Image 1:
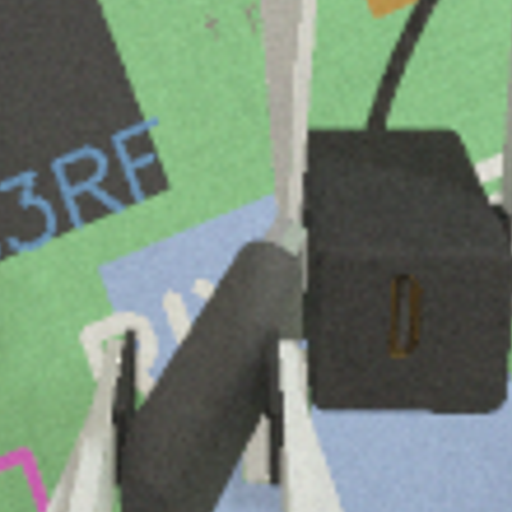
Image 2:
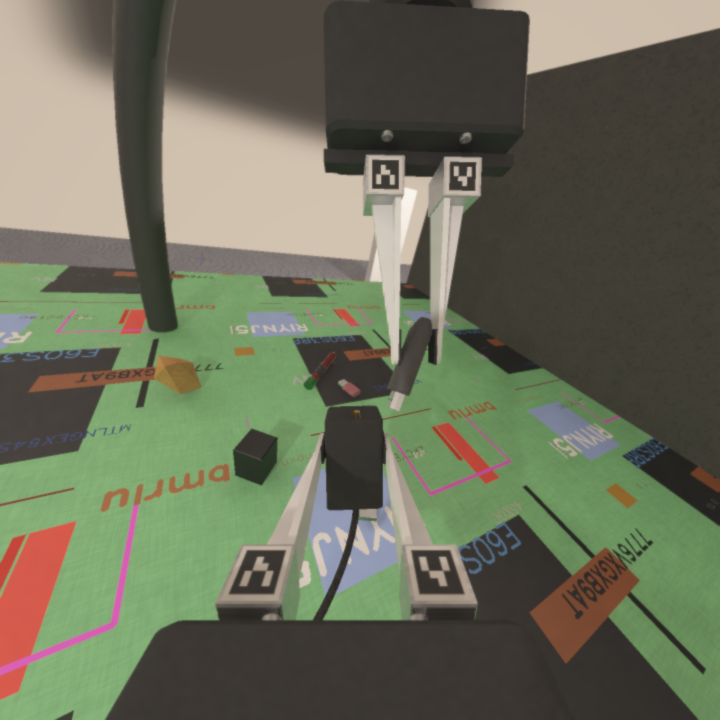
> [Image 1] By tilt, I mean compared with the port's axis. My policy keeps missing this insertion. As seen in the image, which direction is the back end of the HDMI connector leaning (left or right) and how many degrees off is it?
Left, 24.0 degrees
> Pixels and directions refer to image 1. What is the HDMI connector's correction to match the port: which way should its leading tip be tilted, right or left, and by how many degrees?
Left, 24.0 degrees
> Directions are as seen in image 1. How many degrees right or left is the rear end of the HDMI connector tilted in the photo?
24.0° left.
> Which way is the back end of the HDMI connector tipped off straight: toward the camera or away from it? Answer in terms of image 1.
The back end is tipped away from the camera.
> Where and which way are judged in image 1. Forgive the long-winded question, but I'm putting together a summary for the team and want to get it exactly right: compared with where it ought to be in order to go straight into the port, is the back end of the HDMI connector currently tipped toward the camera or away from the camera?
Away
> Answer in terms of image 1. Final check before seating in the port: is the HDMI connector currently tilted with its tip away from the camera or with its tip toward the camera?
It is tilted with its tip 7.1° toward the camera.
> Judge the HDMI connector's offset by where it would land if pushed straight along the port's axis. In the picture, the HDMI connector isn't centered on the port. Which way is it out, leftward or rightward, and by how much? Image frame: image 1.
Leftward, 14.9 mm
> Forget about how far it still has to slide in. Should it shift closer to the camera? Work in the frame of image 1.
No
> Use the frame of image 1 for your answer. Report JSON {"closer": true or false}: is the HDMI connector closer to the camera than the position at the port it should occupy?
{"closer": true}
